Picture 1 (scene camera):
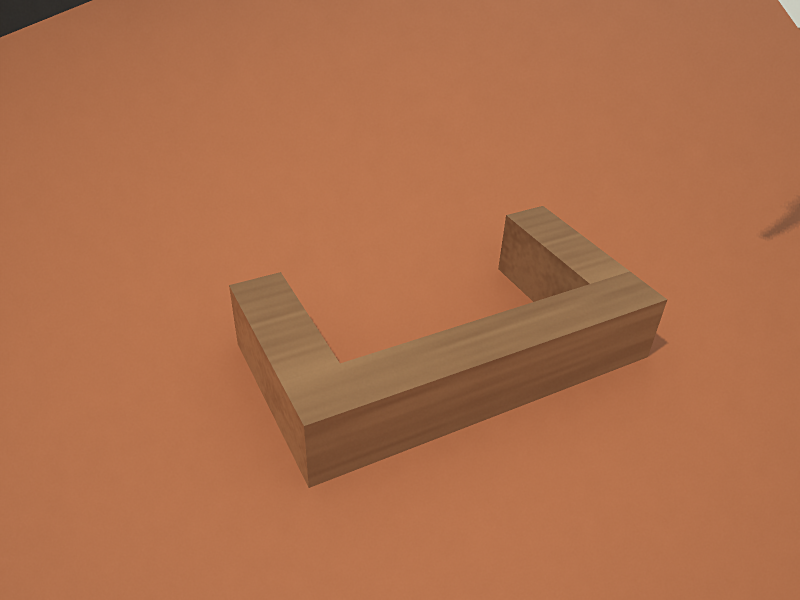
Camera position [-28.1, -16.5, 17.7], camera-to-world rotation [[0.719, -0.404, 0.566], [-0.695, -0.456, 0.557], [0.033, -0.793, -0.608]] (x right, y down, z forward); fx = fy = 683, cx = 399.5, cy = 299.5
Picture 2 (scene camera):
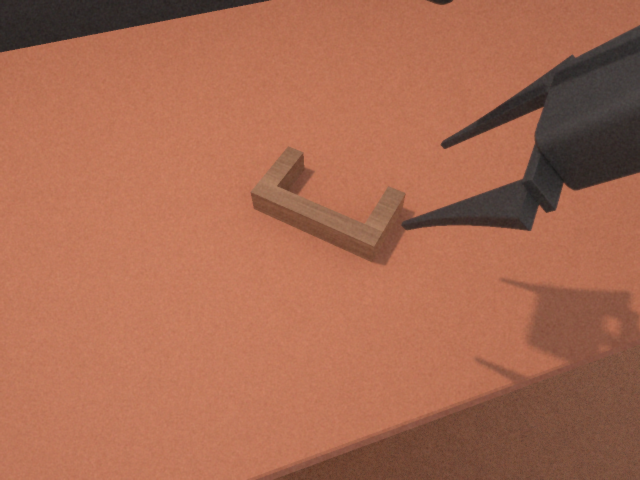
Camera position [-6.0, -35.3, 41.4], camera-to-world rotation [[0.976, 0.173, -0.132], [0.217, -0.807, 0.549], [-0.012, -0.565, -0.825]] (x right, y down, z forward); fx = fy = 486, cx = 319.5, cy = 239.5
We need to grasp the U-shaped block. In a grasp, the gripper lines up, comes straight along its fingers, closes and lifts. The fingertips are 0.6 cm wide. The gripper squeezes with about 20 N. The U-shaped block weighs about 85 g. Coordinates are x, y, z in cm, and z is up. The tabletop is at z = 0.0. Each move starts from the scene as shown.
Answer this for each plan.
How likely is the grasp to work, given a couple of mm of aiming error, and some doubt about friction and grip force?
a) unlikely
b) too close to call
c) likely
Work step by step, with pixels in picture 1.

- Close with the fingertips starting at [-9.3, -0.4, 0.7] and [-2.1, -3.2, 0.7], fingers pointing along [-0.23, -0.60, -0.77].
Open fingertips: [440, 267] and [588, 235]
Their height above the table: 0.7 cm
Way in: clear.
The fingers overlap it by 0.3 cm from their tips.
They meet a corner or a slope.
That's too steep for friction to hold.
Answer: a

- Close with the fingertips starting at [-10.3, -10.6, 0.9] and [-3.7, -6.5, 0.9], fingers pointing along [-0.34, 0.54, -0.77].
Open fingertips: [638, 401] and [632, 275]
Their height above the table: 0.9 cm
Way in: clear.
The fingers overlap it by 1.3 cm from their tips.
They meet a corner or a slope.
That's too steep for friction to hold.
Answer: a

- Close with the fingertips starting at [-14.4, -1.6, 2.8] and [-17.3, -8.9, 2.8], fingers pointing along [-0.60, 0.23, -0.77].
Open fingertips: [374, 287] and [472, 440]
Their height above the table: 2.8 cm
Way in: clear.
The fingers overlap it by 0.3 cm from their tips.
Width at the pads: 1.9 cm
Once gripped, the pads press on it about 5° from head-on.
Weight: about 85 g
Center of mass: [461, 340]
The pads can hold that.
Answer: c

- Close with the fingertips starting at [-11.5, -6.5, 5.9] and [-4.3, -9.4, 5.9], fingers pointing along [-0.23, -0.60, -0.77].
Open fingertips: [544, 243] and [728, 203]
Their height above the table: 5.9 cm
Way in: clear.
Between the pads: nothing. They close 4.4 cm to the side of it.
Answer: a

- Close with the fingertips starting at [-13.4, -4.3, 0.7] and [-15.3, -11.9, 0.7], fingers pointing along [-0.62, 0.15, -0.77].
Open fingertips: [441, 353] and [586, 509]
Their height above the table: 0.7 cm
Way in: clear.
The fingers overlap it by 3.0 cm from their tips.
Width at the pads: 1.9 cm
Once gripped, the pads press on it head-on.
Weight: about 85 g
Center of mass: [461, 340]
The pads can hold that.
Answer: c

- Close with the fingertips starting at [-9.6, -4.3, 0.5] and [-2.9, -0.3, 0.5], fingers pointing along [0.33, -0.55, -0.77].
Open fingertips: [506, 313] and [528, 219]
Their height above the table: 0.5 cm
Way in: clear.
The fingers overlap it by 1.4 cm from their tips.
They meet a corner or a slope.
That's too steep for friction to hold.
Answer: a
